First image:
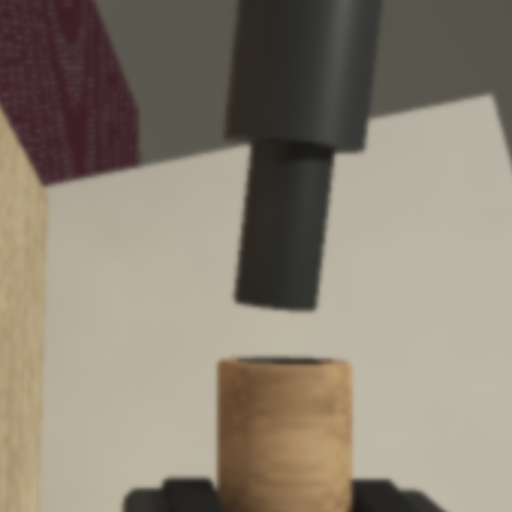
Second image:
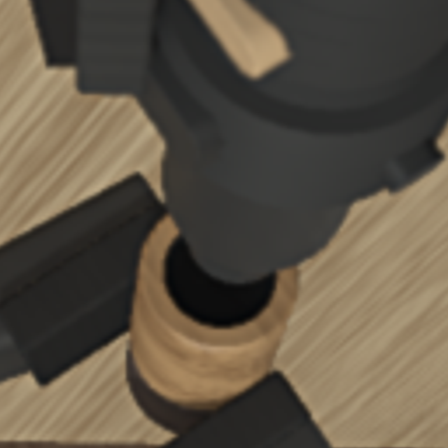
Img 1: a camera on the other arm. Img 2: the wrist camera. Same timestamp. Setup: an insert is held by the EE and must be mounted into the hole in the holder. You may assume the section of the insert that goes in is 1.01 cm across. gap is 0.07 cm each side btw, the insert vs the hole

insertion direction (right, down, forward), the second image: [0.01, 0.50, 0.87]

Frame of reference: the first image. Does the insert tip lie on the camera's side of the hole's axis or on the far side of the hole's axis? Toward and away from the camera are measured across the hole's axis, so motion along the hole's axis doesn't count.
far side

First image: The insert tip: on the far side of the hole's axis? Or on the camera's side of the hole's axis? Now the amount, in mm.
far side, 2 mm
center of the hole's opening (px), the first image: [284, 360]
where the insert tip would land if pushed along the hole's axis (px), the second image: [231, 255]
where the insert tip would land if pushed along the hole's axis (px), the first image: [273, 359]
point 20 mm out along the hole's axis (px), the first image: [286, 193]
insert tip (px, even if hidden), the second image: [237, 232]
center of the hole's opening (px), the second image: [219, 273]

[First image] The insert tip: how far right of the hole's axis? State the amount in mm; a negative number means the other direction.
-1
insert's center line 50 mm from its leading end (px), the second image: [295, 65]
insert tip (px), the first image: [274, 306]
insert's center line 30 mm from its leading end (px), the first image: [303, 57]
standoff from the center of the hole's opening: 6 mm
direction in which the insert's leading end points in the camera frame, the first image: [-0.10, 0.99, 0.09]

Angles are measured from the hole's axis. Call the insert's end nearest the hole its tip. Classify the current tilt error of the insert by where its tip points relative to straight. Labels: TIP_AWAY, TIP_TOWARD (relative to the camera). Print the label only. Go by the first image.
TIP_AWAY

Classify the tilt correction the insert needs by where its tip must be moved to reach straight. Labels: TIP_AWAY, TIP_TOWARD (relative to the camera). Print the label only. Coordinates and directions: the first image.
TIP_TOWARD
